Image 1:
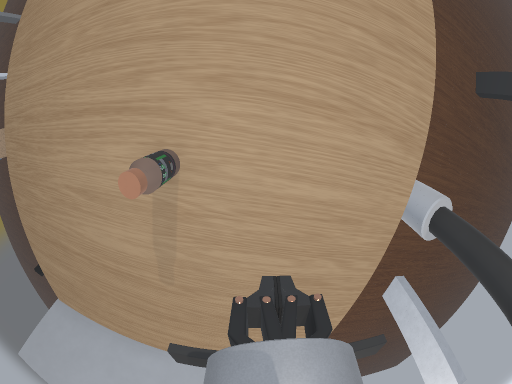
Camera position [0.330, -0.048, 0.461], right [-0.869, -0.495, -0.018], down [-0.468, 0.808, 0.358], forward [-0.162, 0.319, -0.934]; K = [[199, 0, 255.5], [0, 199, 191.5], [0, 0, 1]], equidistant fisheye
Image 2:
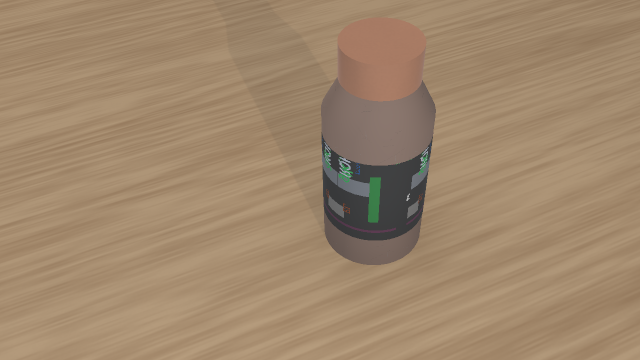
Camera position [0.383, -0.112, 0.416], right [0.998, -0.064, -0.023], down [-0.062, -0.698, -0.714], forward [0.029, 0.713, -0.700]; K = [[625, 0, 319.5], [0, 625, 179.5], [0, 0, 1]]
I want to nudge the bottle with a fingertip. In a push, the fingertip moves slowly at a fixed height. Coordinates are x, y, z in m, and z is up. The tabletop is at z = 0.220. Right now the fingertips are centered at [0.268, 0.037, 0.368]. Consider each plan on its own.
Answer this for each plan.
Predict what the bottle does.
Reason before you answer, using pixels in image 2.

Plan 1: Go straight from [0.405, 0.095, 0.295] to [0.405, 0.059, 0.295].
Center of mass: [375, 155]
Path: [351, 22] to [362, 77]
The push is 0.075 m up, and the edge of the base is 0.020 m past the center of mass.
Tipping takes table friction over about 0.3, and most tables have more.
Answer: It starts to tip over.

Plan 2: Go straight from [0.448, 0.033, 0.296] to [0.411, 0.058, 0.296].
Center of mass: [375, 155]
Path: [511, 116] to [379, 75]
The push is 0.076 m up, and the edge of the base is 0.020 m past the center of mass.
Tipping takes table friction over about 0.3, and most tables have more.
Answer: It starts to tip over.
